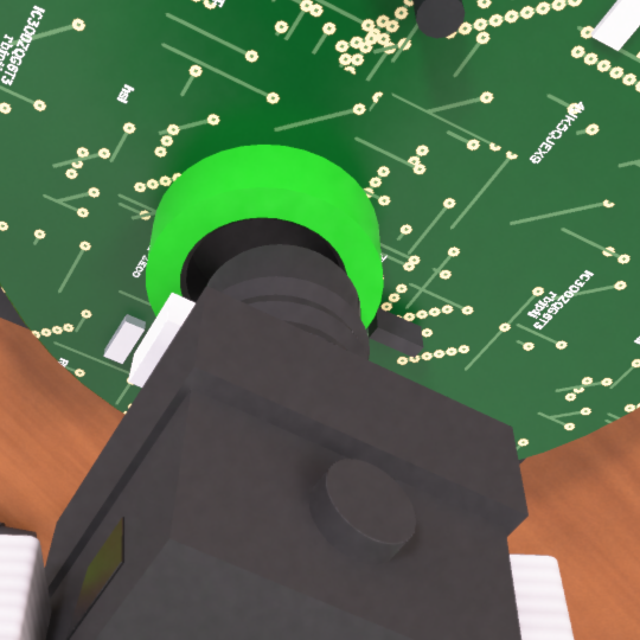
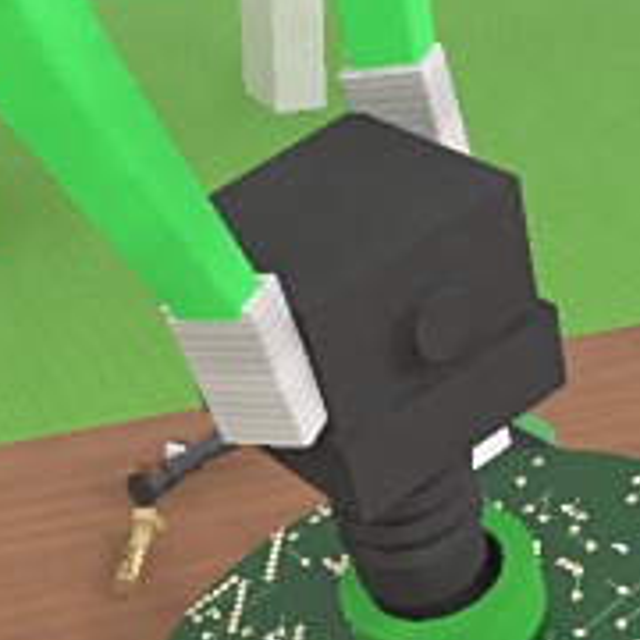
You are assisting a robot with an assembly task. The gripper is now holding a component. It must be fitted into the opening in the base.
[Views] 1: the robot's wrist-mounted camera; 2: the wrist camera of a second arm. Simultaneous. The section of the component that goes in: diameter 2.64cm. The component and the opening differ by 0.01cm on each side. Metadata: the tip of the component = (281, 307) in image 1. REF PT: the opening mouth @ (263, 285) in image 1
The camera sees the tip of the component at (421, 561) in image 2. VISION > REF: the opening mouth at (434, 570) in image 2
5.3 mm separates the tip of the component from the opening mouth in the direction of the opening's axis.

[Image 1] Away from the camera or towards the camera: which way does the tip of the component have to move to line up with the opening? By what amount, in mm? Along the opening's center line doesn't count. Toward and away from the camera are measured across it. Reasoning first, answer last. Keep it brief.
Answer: Image 1: tip at (281, 307), opening at (263, 285)
Image 2: tip at (421, 561), opening at (434, 570)
Let g be the gap along the axis, d the offset away from image 1's camera, and s the offset to the right in image 1
s ≈ 3.1 mm
In image 1 it looks 3.5 mm out along the axis: 0.63 g + 0.78 d - 0.01 s = 3.5
In image 2 it looks -2.0 mm across the axis (right is positive): -0.81 d - 0.59 s = -2.0
Solving: g = 5.3 mm, d = 0.2 mm
Final answer: towards, 0.2 mm

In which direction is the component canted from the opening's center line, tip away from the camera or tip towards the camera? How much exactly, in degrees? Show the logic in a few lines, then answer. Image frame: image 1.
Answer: Tip at (281, 307)
50 mm back along its center line: (267, 530)
If it were straight, that would be at (276, 547)
The difference has a component of 15.5 px towards the camera
At about 4.79 px/mm, that's 15.5 / 4.79 = 3.2 mm
Its back end leans asin(3.2 / 50) = 4° that way, so its tip points away from the camera
Final answer: away, 4°

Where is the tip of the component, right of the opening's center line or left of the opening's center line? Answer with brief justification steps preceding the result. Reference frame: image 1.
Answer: Tip at (281, 307), opening at (263, 285)
Gap along the axis ≈ 5.3 mm
Pushed straight in, it lands at (281, 287)
Its miss has a component of 17.9 px right
Scale that way ≈ 5.88 px/mm
Offset = 17.9 / 5.88 = 3.0 mm
Final answer: right

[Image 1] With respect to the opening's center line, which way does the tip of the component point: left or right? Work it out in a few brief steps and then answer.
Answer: Tip at (281, 307)
50 mm back along its center line: (267, 530)
If it were straight, that would be at (276, 547)
The difference has a component of 10.0 px left
At about 7.53 px/mm, that's 10.0 / 7.53 = 1.3 mm
Its back end leans asin(1.3 / 50) = 1° that way, so its tip points right
Final answer: right
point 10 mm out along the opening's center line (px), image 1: (262, 324)
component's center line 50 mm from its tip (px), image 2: (368, 352)
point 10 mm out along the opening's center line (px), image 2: (422, 533)
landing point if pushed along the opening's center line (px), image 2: (428, 580)

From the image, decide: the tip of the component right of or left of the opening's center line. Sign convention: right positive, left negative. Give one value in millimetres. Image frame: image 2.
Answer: -2.0

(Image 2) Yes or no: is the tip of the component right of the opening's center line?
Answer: no
